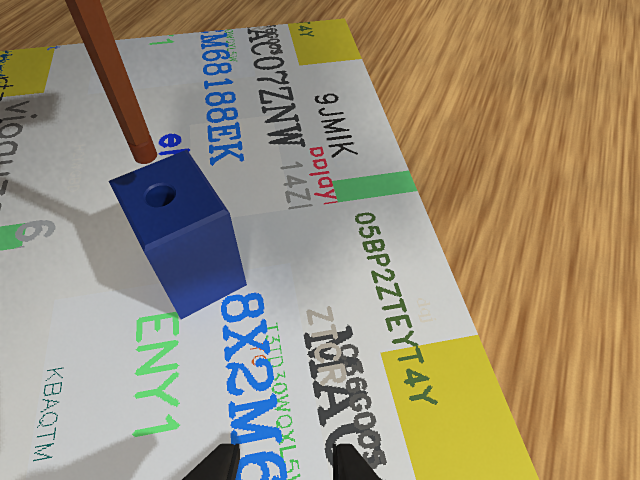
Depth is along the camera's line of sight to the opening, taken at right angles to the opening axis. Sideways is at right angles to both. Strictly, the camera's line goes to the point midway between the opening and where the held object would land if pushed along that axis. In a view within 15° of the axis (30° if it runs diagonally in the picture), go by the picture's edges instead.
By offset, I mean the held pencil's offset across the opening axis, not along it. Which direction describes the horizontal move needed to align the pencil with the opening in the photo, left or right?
Left
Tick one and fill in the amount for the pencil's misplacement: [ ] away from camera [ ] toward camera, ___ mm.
Away from camera, 1 mm
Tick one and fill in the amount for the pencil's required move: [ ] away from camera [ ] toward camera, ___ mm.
Toward camera, 1 mm
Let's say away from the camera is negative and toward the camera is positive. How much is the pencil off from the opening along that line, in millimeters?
-1 mm
